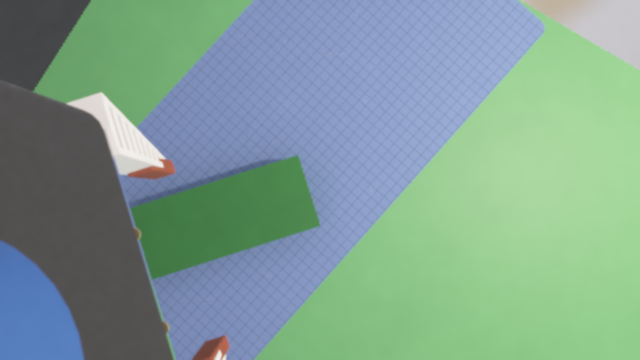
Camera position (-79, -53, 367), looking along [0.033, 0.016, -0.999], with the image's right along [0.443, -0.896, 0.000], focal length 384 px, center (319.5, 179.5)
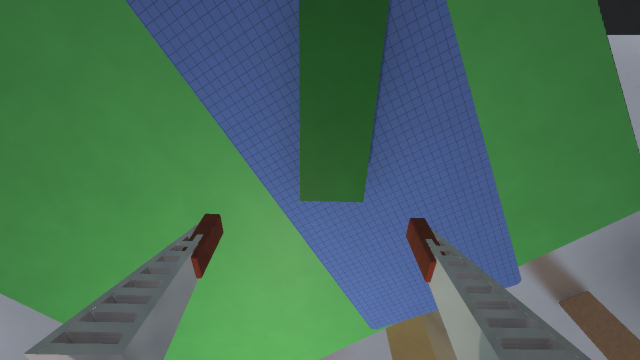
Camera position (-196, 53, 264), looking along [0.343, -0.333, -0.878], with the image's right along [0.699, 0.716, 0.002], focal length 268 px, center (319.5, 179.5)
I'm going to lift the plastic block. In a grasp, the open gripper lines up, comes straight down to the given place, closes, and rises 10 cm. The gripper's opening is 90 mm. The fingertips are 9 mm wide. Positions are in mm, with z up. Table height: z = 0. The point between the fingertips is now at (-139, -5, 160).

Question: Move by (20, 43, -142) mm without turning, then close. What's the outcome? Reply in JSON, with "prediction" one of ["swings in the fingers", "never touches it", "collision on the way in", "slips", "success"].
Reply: {"prediction": "collision on the way in"}

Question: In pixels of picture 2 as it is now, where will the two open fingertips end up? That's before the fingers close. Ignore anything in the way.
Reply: (317, 114) and (414, 116)

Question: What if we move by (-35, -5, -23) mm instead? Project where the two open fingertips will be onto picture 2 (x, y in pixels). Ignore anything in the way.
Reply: (176, 163) and (348, 167)

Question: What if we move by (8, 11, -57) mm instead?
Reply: (269, 168) and (403, 171)

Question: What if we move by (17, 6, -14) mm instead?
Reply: (261, 219) and (426, 222)

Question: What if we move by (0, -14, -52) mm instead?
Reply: (234, 187) and (367, 190)

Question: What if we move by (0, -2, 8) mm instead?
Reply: (214, 236) and (409, 240)

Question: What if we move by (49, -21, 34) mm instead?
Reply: (259, 355) and (453, 358)

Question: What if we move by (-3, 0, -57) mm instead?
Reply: (245, 167) and (380, 170)

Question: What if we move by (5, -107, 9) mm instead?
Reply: (117, 338) and (268, 340)
